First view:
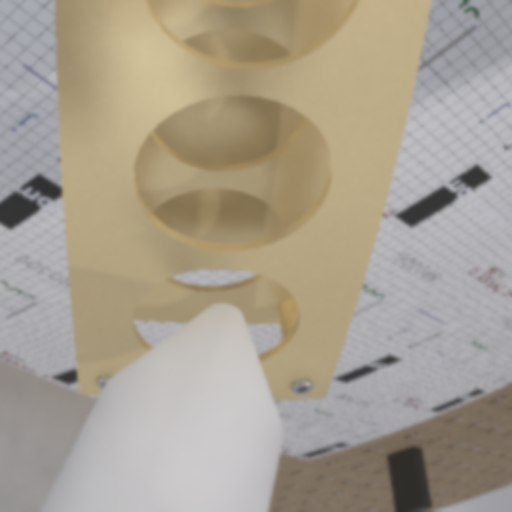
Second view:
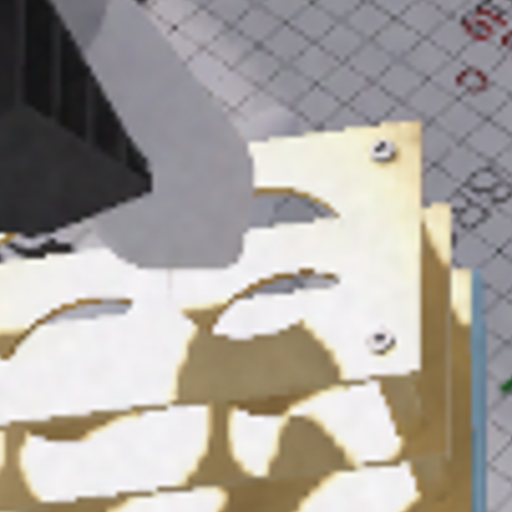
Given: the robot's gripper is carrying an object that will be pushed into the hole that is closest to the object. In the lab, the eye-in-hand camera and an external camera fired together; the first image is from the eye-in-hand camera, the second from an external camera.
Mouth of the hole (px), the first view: (216, 324)
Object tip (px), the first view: (224, 317)
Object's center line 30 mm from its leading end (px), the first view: (174, 467)
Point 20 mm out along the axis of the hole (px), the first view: (220, 424)
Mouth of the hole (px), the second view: (257, 260)
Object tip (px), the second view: (223, 250)
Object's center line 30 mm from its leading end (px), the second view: (154, 167)
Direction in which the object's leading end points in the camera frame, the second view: [0.25, 0.42, 0.87]
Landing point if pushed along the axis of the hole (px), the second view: (227, 259)
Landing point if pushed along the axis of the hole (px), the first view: (223, 307)
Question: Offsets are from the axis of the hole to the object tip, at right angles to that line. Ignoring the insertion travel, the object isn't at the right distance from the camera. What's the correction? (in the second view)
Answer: Bring it closer to the camera.
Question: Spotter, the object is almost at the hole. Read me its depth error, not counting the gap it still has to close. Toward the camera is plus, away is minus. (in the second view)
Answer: -2.3 mm
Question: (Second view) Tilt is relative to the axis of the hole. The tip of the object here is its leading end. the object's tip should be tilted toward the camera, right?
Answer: yes
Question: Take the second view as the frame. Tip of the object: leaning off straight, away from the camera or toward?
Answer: Away
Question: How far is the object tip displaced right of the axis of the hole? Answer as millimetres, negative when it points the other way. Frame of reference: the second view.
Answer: -4.1
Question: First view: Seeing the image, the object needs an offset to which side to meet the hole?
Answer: The left
